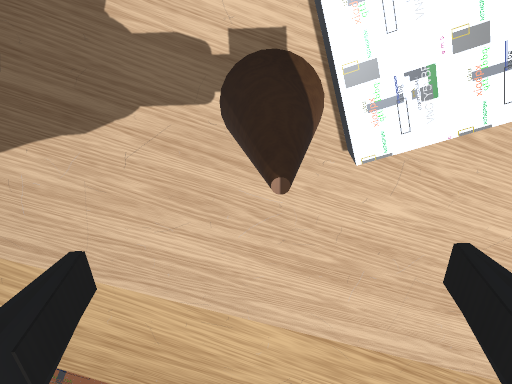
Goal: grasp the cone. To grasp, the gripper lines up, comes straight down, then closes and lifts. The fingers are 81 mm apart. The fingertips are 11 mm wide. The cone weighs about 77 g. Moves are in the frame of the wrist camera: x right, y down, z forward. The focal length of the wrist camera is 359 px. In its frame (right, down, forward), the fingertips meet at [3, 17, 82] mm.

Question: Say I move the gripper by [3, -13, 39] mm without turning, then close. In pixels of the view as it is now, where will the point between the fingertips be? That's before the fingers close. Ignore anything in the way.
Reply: [273, 204]

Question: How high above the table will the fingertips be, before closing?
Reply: 114 mm

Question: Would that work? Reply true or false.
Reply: false

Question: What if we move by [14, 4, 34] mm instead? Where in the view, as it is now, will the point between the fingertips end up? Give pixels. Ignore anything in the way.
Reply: [308, 257]

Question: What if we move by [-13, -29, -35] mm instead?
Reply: [173, 101]
